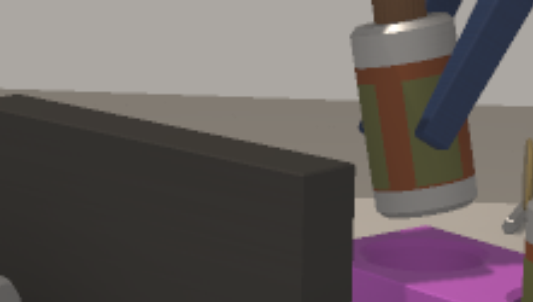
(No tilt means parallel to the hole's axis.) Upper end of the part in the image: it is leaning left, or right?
left
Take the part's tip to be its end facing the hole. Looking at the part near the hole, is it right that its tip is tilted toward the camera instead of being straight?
Yes
